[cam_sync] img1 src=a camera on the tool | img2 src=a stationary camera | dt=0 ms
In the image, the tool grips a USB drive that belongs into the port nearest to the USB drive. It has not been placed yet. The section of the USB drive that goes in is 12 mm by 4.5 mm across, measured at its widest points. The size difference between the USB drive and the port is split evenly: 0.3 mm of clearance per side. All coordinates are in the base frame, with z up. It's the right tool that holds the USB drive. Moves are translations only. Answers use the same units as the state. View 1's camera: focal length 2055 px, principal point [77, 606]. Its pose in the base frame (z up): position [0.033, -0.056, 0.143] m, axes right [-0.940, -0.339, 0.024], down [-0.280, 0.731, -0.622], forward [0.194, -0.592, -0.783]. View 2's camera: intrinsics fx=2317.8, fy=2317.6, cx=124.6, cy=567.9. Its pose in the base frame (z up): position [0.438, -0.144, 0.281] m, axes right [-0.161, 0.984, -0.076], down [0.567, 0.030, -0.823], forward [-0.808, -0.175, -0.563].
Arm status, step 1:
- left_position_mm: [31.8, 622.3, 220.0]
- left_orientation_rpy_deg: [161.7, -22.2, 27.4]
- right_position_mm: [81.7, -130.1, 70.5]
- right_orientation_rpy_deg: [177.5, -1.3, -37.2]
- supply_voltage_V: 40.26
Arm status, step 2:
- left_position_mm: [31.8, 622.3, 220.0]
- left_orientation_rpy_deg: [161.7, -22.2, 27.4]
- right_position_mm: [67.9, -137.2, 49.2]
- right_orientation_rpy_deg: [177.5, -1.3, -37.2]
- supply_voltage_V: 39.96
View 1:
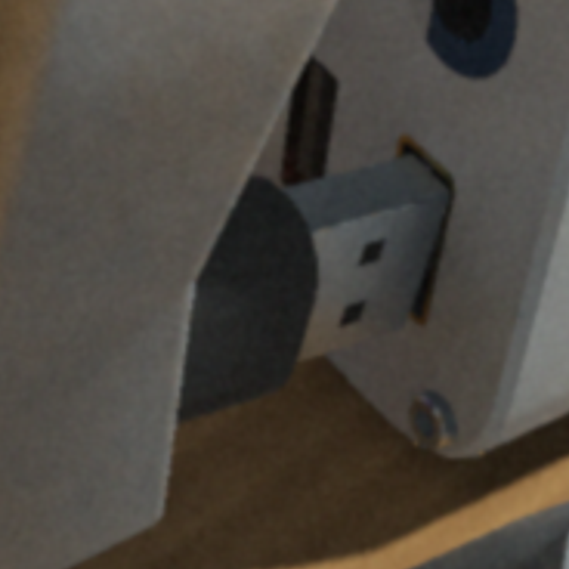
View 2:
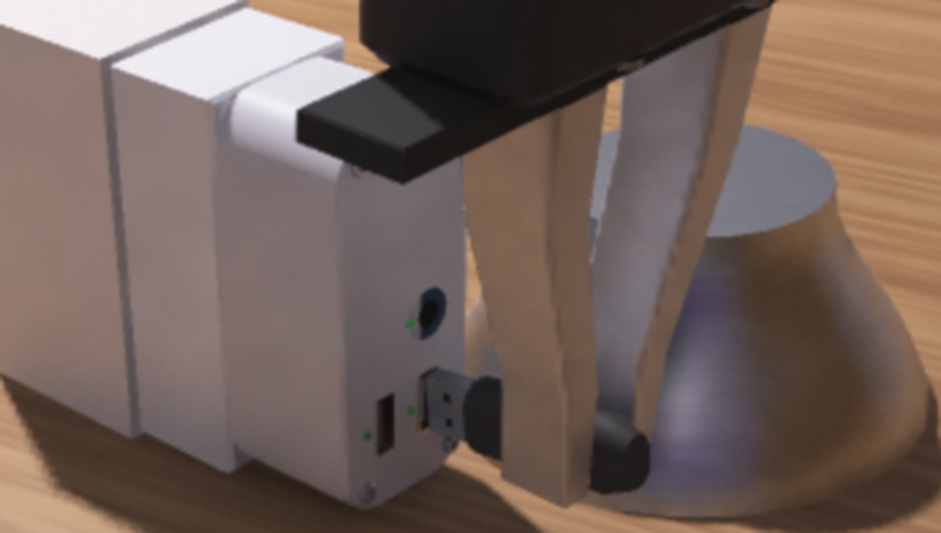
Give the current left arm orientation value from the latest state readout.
[161.7, -22.2, 27.4]
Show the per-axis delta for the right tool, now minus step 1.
[-13.8, -7.1, -21.3]
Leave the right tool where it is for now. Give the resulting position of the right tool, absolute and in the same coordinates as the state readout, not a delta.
[67.9, -137.2, 49.2]
